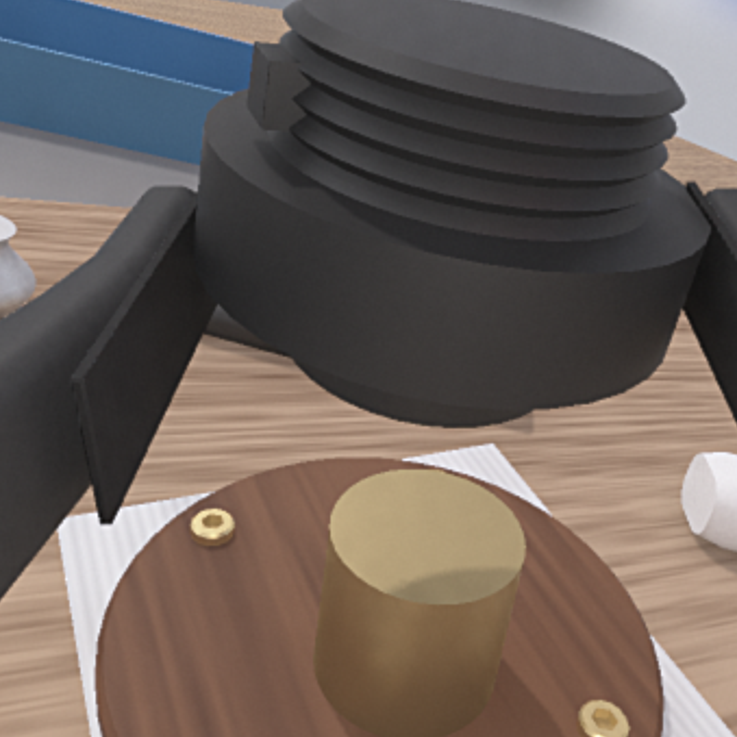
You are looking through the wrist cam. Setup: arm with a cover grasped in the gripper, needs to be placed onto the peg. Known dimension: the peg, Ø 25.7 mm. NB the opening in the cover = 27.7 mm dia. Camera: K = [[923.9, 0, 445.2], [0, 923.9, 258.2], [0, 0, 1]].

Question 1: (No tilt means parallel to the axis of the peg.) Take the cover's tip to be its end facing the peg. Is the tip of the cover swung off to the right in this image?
No.
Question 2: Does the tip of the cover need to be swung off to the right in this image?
Yes.
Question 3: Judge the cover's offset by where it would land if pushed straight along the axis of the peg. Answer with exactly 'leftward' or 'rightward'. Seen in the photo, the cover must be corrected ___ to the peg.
rightward
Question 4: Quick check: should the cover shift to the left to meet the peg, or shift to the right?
It should shift to the right.
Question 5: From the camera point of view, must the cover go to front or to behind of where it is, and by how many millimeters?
To behind, 7.0 mm
